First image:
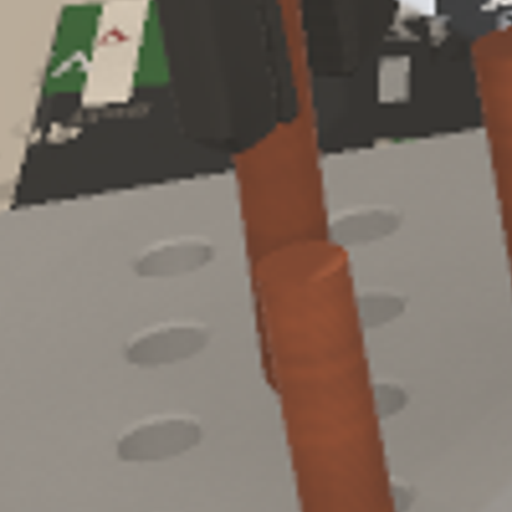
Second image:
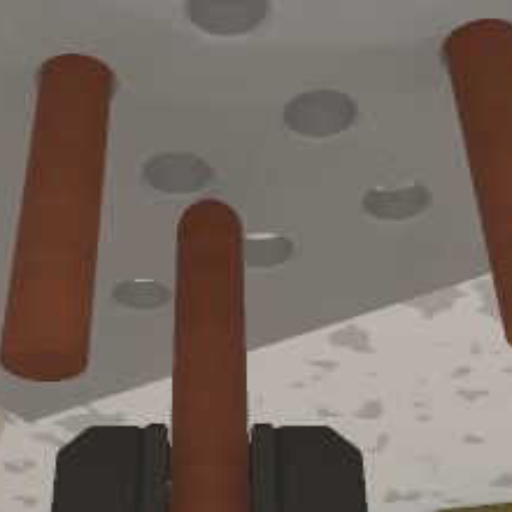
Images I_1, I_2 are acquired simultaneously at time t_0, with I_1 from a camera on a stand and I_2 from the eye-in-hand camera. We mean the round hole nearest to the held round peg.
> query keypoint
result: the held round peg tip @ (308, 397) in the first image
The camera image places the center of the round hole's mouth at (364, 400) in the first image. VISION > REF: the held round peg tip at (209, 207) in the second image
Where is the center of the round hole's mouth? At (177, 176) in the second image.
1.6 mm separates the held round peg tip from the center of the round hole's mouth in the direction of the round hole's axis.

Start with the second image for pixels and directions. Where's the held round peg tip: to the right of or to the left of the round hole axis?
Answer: right

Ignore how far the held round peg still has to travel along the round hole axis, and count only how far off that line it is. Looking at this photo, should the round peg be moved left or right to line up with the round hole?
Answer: It should be moved left.

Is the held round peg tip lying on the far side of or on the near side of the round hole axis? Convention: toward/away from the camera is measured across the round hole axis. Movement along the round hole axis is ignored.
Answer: far side

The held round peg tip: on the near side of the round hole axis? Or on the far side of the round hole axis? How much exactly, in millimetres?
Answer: far side, 3 mm

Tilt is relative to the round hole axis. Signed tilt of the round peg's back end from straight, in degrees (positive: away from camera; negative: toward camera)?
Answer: -4°

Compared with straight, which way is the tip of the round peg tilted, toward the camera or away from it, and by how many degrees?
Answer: Away from the camera, 4°

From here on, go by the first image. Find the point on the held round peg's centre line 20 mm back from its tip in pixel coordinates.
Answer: (275, 151)

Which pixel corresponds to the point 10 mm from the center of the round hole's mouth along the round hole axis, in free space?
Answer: (341, 279)

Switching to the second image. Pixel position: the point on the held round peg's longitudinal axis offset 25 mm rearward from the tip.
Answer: (209, 453)

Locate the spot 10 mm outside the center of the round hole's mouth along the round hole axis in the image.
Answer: (175, 266)

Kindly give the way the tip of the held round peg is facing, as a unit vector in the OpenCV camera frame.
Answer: [0.00, -0.69, 0.72]

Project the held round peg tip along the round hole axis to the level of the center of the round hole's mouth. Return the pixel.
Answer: (209, 193)

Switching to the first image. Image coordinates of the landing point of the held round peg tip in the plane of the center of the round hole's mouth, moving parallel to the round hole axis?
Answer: (312, 416)
